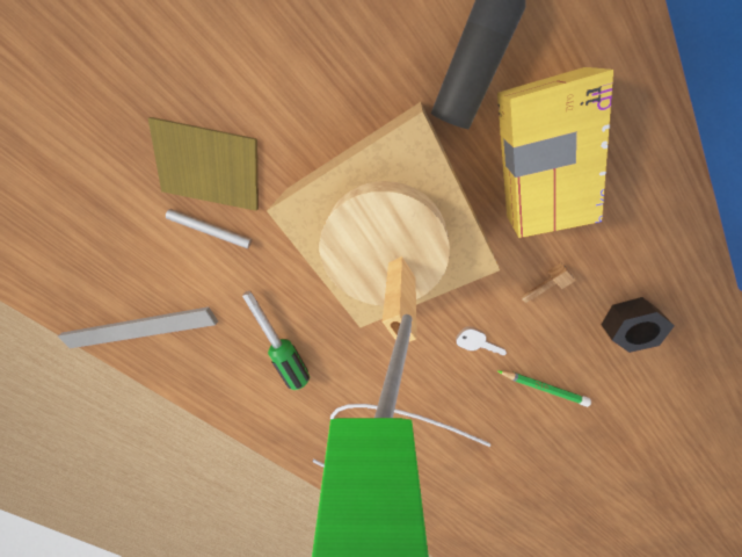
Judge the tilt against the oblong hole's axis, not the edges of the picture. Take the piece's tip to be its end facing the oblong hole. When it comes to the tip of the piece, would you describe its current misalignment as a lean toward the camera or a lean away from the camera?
Away
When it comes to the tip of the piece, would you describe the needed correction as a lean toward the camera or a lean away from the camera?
Toward
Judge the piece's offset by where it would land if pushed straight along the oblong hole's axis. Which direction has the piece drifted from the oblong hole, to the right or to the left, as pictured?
It has drifted to the right.
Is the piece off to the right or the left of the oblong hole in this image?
The right
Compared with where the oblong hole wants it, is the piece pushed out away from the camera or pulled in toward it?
Pulled in
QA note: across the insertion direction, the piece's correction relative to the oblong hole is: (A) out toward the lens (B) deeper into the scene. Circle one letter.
B
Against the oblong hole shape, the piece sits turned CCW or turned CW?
CW
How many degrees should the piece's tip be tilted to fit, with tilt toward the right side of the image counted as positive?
-7°
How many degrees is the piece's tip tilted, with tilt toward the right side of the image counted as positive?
7°
